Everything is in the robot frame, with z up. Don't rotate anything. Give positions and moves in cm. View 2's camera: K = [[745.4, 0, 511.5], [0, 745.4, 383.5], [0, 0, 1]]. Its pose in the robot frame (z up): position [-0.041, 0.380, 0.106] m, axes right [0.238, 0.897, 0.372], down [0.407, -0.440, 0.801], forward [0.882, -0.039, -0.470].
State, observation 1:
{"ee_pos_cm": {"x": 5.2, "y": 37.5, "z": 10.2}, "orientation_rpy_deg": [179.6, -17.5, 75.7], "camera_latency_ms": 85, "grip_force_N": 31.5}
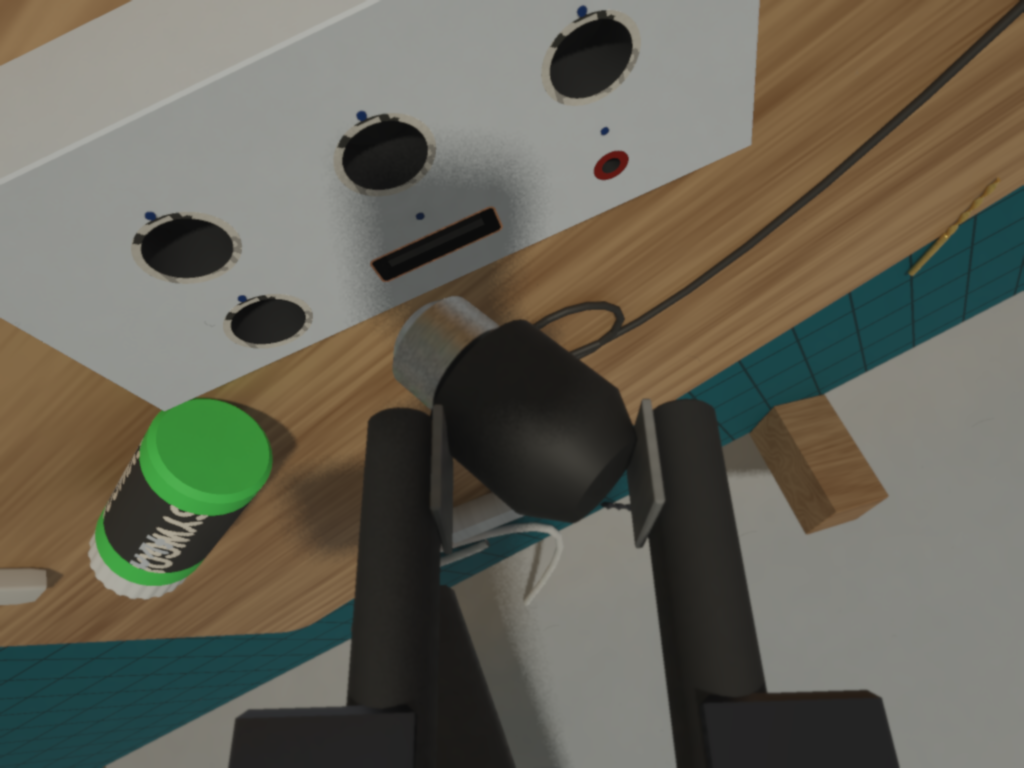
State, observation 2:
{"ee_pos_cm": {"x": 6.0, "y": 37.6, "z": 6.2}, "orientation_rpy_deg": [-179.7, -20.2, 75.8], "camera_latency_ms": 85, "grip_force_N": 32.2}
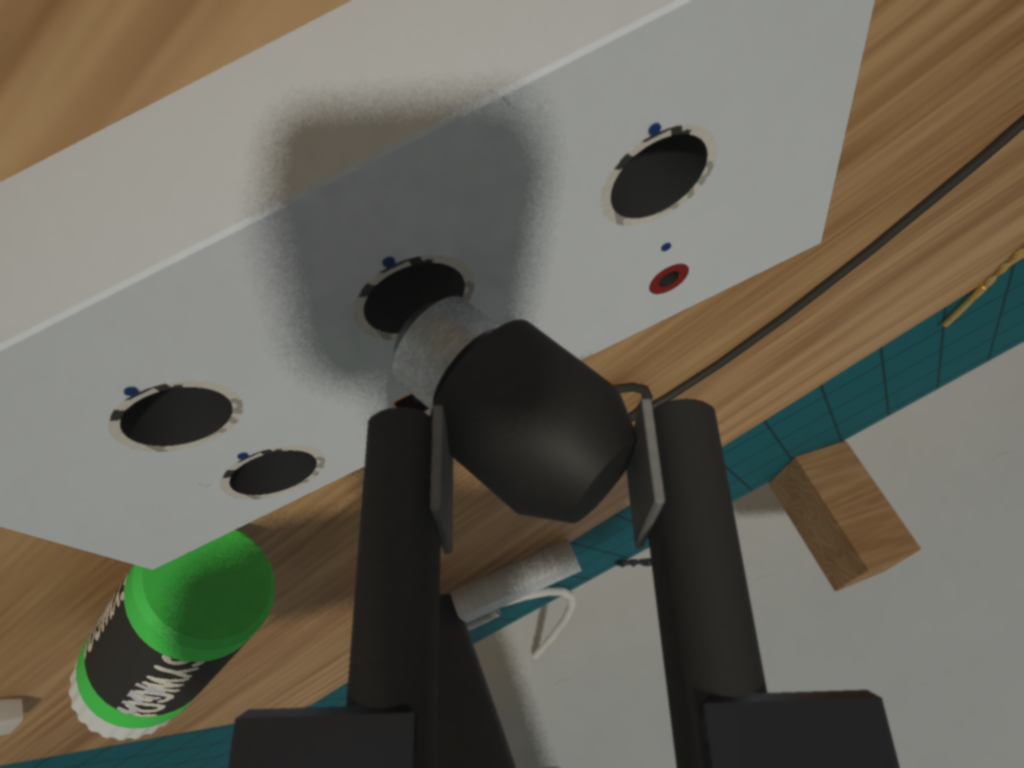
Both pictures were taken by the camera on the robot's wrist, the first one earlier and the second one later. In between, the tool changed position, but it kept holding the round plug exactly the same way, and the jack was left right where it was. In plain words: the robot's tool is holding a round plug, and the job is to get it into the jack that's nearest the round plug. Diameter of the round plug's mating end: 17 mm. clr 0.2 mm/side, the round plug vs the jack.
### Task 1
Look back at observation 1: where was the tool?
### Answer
{"x": 5.2, "y": 37.5, "z": 10.2}
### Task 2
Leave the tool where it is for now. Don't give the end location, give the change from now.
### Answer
{"x": 0.0, "y": 0.0, "z": 0.0}
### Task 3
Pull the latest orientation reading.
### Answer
[-179.7, -20.2, 75.8]
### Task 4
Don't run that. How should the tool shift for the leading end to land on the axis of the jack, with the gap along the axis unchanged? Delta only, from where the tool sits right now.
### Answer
{"x": 0.0, "y": 0.1, "z": 0.0}
